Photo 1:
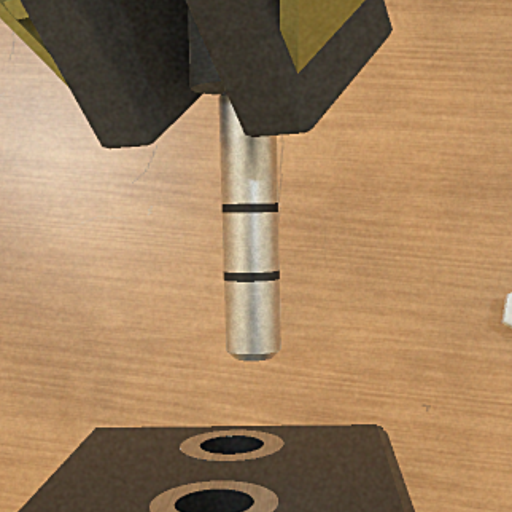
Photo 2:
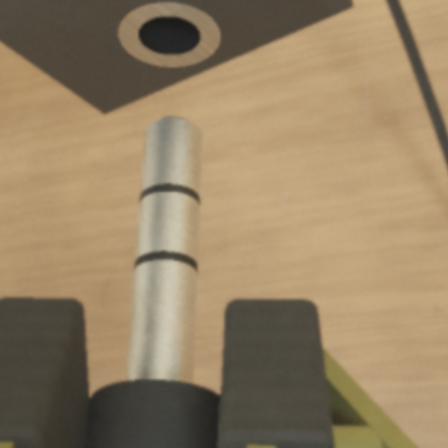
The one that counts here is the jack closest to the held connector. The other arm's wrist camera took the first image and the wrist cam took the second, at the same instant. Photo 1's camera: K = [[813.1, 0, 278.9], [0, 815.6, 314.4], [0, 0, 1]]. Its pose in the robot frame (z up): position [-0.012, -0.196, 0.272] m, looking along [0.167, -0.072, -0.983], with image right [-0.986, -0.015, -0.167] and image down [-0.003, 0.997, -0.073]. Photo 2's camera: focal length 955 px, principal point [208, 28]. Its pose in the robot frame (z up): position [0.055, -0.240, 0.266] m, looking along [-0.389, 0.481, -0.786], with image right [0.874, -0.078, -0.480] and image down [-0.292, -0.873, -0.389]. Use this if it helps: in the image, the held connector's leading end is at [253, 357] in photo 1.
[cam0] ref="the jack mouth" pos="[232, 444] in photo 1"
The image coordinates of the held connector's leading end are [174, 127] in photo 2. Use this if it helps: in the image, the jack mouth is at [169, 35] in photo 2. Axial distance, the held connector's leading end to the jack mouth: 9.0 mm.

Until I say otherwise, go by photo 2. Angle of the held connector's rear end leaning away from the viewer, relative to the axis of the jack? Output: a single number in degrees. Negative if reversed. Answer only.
0

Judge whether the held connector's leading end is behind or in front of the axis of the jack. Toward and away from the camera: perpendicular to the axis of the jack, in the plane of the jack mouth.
Behind

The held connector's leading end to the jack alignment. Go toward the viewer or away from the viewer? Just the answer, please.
Toward

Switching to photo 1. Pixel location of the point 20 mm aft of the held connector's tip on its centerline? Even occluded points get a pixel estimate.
[249, 180]

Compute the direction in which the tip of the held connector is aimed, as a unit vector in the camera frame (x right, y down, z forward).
[0.02, 0.99, 0.14]

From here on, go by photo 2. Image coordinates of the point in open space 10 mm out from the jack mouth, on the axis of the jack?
[164, 108]

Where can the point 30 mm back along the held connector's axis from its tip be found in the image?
[158, 402]

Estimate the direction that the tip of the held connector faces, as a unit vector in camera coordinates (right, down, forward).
[0.02, -0.77, 0.64]

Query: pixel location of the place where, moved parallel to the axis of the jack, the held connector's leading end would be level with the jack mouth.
[177, 62]

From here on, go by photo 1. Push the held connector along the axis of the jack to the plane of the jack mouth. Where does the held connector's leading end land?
[255, 433]

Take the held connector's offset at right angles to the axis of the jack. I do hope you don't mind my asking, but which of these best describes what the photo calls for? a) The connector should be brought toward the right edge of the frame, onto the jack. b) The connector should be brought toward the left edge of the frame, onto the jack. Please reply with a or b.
b

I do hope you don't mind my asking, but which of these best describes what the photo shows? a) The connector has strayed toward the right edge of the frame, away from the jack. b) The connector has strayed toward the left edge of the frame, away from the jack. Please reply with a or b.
a
